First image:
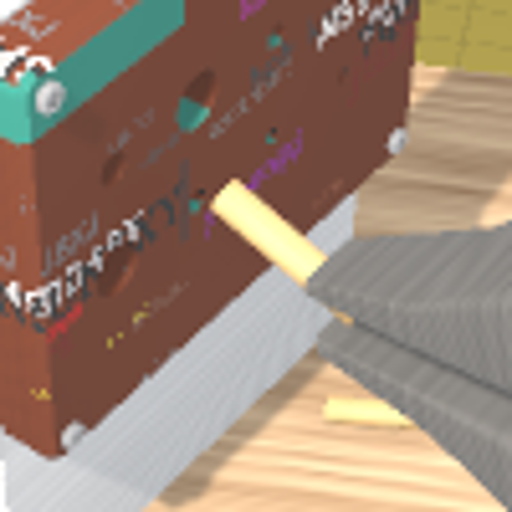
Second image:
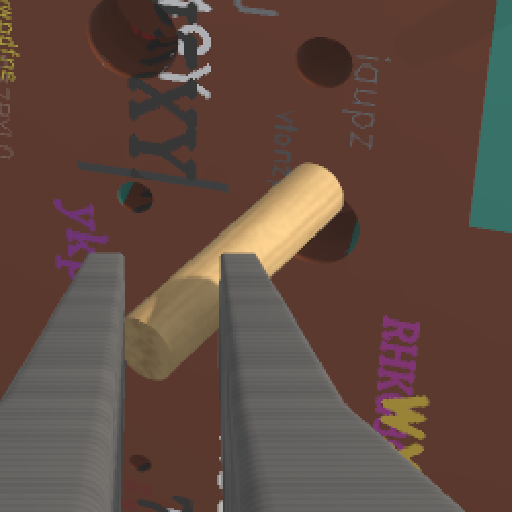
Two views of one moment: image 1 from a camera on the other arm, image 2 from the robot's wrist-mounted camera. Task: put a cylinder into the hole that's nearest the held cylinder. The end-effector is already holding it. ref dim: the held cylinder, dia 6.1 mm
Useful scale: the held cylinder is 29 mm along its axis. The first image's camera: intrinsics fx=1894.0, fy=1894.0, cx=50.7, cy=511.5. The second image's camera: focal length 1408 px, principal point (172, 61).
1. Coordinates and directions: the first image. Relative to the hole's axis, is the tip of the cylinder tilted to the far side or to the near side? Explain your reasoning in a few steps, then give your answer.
If it were straight, the cylinder would be seen about 63° from end-on
It's seen about 79° from end-on
Its rear end leans 79 - 63 = 16° to the far side, so its tip points to the near side
=> Near side
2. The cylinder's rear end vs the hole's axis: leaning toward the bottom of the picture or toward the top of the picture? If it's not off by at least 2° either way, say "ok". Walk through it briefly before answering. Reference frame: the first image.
Tip at (224, 194)
10 mm back along its center line: (271, 235)
If it were straight, that would be at (274, 220)
The difference has a component of 14.4 px toward the bottom of the picture
At about 6.47 px/mm, that's 14.4 / 6.47 = 2.2 mm
Its rear end leans asin(2.2 / 10) = 13° that way, so its tip points toward the top of the picture
=> Down
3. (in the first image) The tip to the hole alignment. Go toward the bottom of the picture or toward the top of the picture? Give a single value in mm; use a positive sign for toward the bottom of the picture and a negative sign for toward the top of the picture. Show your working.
Tip at (224, 194), hole at (113, 169)
Gap along the axis ≈ 20.3 mm
Pushed straight in, it lands at (125, 144)
Its miss has a component of 27.3 px toward the top of the picture
Scale that way ≈ 6.2 px/mm
Offset = 27.3 / 6.2 = 4.4 mm
=> 4.4
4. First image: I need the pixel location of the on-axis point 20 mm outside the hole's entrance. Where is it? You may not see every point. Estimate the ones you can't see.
(210, 219)
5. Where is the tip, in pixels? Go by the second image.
(316, 190)
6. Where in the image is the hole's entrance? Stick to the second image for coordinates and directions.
(323, 62)
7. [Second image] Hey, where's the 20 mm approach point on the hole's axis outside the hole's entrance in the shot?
(288, 157)
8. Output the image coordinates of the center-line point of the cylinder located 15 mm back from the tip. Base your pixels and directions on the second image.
(233, 267)
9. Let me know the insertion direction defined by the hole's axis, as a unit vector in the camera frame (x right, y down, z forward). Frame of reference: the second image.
[0.27, -0.47, 0.84]
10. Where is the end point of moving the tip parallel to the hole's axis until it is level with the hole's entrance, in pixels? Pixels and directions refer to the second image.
(349, 90)
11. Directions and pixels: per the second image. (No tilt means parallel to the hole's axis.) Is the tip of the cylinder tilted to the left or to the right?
The tip is tilted to the right.
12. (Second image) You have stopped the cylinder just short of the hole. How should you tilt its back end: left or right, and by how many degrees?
Right, 20°
